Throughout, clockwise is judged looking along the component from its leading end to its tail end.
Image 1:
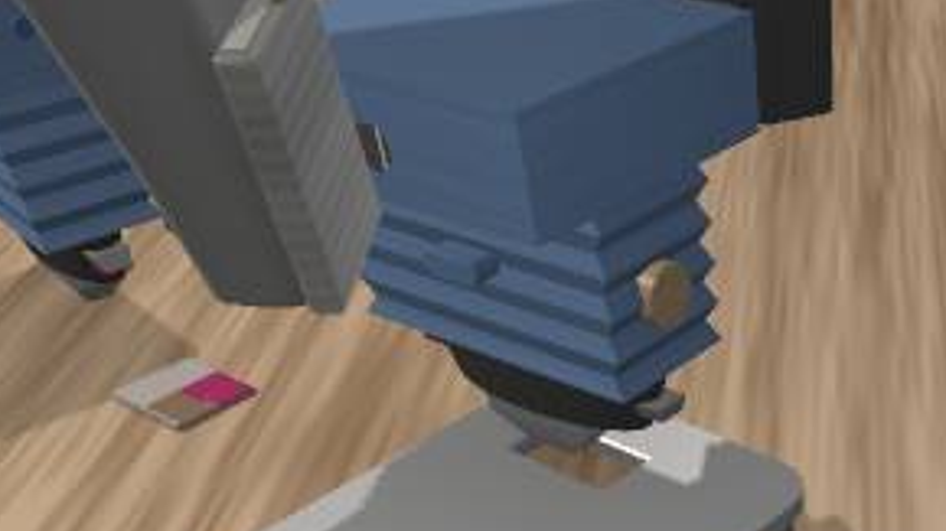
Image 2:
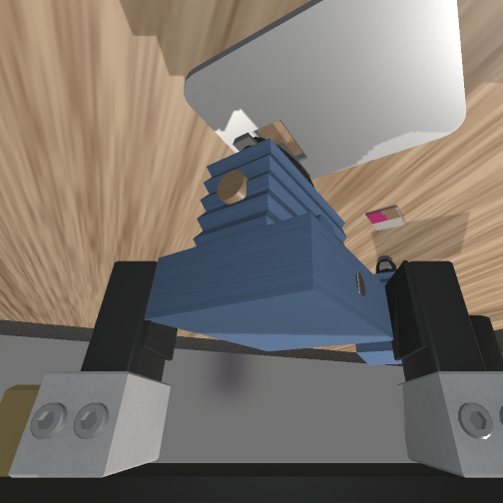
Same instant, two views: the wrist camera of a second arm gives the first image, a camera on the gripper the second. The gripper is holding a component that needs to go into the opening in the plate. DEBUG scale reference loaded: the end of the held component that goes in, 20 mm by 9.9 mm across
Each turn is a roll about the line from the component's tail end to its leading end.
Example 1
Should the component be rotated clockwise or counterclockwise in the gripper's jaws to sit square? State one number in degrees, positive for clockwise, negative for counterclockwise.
-32
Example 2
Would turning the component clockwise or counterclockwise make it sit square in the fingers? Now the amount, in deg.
counterclockwise, 32 degrees
